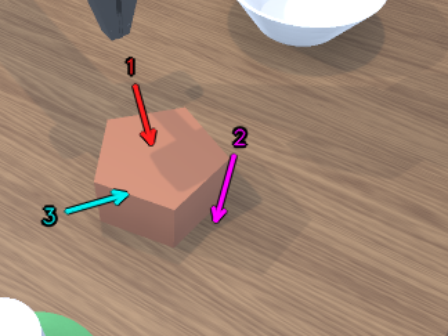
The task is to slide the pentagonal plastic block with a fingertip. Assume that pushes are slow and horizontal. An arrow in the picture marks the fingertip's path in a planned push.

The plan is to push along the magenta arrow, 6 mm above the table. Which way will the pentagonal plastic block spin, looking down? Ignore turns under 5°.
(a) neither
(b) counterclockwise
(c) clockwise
c
